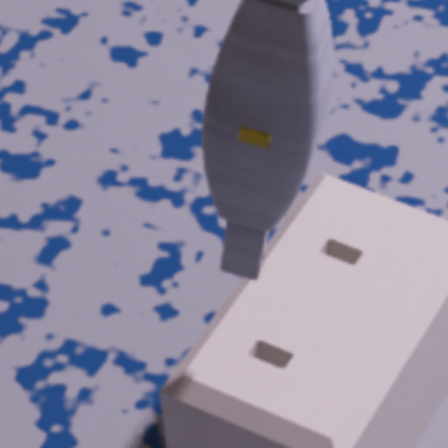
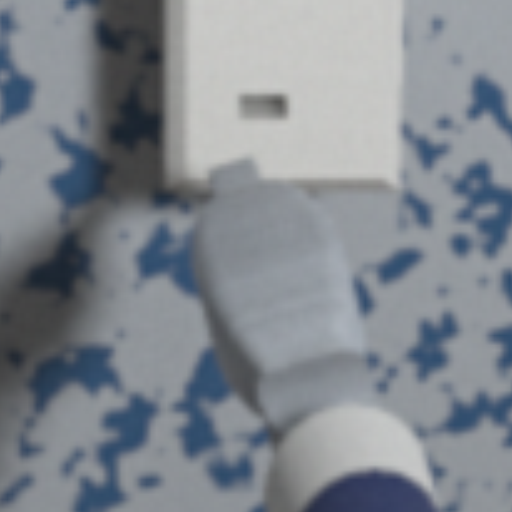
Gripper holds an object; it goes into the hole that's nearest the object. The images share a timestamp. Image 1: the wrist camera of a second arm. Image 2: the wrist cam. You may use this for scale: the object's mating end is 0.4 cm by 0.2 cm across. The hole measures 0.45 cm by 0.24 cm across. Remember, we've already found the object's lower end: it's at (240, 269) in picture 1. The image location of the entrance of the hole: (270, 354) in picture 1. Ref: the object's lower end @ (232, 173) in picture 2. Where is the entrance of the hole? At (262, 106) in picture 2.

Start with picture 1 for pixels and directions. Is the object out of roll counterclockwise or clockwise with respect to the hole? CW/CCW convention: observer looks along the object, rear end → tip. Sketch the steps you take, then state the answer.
Across its tip, its midline runs from (221, 264) to (260, 275)
Matched to the hole, that would run from (223, 260) to (258, 278)
So it's rolled about 14° counterclockwise
=> Counterclockwise
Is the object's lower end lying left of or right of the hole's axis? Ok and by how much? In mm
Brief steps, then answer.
Tip at (240, 269), hole at (270, 354)
Gap along the axis ≈ 12.8 mm
Pushed straight in, it lands at (245, 348)
Its miss has a component of 24.6 px left
Scale that way ≈ 9.46 px/mm
Offset = 24.6 / 9.46 = 2.6 mm
=> 2.6 mm left
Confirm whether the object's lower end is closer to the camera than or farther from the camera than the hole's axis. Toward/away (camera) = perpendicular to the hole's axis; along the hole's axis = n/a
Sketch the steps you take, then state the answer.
Picture 1: tip at (240, 269), hole at (270, 354)
Picture 2: tip at (232, 173), hole at (262, 106)
Let g be the gap along the axis, d the offset away from picture 1's camera, and s the offset to the right in picture 1
s ≈ -2.6 mm
In picture 1 it looks 8.6 mm out along the axis: 0.62 g + 0.79 d + 0.01 s = 8.6
In picture 2 it looks 5.1 mm out along the axis: 0.37 g - 0.82 d - 0.45 s = 5.1
Solving: g = 12.7 mm, d = 0.9 mm
=> Farther
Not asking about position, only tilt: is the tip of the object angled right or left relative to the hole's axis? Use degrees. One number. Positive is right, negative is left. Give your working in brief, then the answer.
Tip at (240, 269)
30 mm back along its center line: (276, 45)
If it were straight, that would be at (226, 41)
The difference has a component of 50.1 px right
At about 11.6 px/mm, that's 50.1 / 11.6 = 4.3 mm
Its rear end leans asin(4.3 / 30) = 8° that way, so its tip points left
=> -8
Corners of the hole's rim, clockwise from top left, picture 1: (258, 338), (294, 354), (284, 370), (246, 354)
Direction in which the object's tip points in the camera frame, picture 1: [-0.17, 0.60, 0.79]
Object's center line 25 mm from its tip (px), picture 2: (280, 305)
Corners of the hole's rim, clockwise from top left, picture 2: (238, 93), (287, 93), (287, 119), (238, 119)
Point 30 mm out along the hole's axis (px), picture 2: (270, 267)
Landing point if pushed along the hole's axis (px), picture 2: (232, 112)
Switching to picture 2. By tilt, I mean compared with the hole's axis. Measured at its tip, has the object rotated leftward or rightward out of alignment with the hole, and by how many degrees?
Leftward, 7°
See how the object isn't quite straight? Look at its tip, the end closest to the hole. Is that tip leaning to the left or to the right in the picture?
Left
